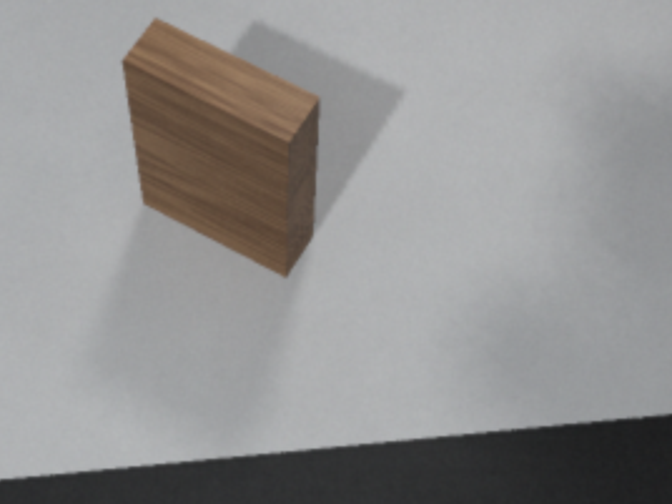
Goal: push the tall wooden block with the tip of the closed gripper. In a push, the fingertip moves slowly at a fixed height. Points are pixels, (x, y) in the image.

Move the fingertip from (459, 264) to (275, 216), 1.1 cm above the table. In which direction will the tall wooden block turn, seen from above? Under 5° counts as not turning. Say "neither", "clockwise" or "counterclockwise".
neither
